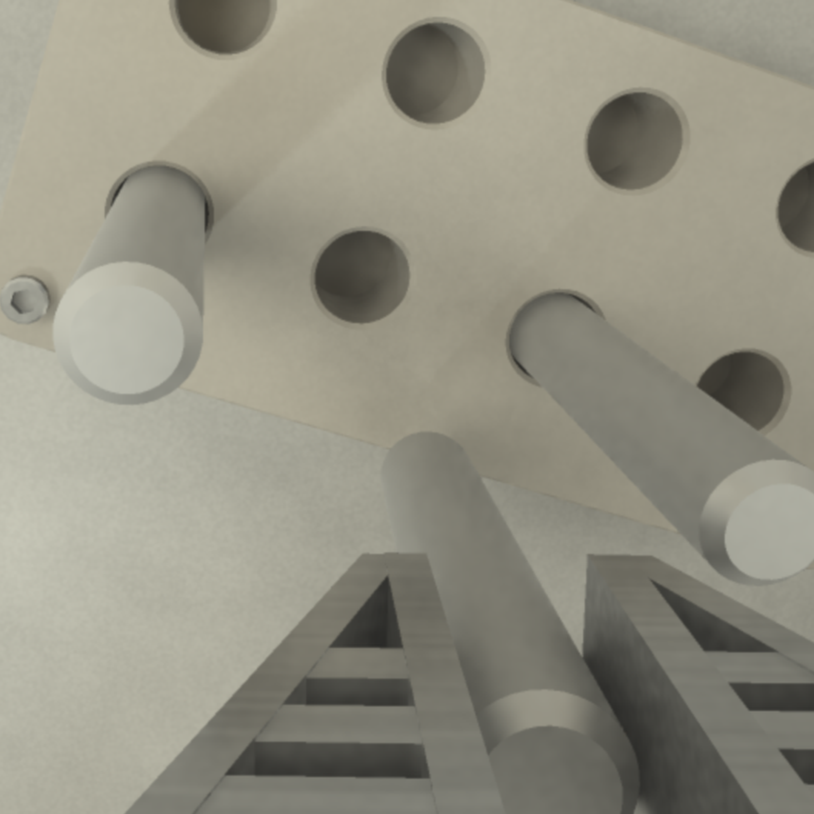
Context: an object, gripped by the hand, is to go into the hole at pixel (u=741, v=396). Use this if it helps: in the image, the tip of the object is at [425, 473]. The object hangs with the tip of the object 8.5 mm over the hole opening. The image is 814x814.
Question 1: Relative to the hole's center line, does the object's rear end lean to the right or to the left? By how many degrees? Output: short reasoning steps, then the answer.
Tip at [425, 473]
50 mm back along its center line: [511, 698]
If it were straight, that would be at [591, 809]
The difference has a component of 82.8 px to the left
At about 15.33 px/mm, that's 82.8 / 15.33 = 5.4 mm
Its rear end leans asin(5.4 / 50) = 6° that way, so its tip points to the right
Answer: Left, 6°

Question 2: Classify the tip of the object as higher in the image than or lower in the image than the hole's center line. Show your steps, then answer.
Tip at [425, 473], hole at [741, 396]
Gap along the axis ≈ 8.5 mm
Pushed straight in, it lands at [410, 443]
Its miss has a component of 40.3 px toward the bottom of the picture
Scale that way ≈ 7.67 px/mm
Offset = 40.3 / 7.67 = 5.3 mm
Answer: Lower

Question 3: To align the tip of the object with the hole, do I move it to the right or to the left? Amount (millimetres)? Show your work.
Tip at [425, 473], hole at [741, 396]
Gap along the axis ≈ 8.5 mm
Pushed straight in, it lands at [410, 443]
Its miss has a component of 327.9 px to the left
Scale that way ≈ 8.01 px/mm
Offset = 327.9 / 8.01 = 40.9 mm
Answer: Right, 40.9 mm

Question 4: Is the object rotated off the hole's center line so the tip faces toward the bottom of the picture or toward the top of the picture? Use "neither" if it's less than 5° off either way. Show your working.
Tip at [425, 473]
50 mm back along its center line: [511, 698]
If it were straight, that would be at [591, 809]
The difference has a component of 103.6 px toward the top of the picture
At about 13.49 px/mm, that's 103.6 / 13.49 = 7.7 mm
Its rear end leans asin(7.7 / 50) = 9° that way, so its tip points toward the bottom of the picture
Answer: Down
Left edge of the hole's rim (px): [696, 397]
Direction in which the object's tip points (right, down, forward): [0.06, -0.07, 1.00]
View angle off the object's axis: 17°
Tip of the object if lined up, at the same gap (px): [780, 423]
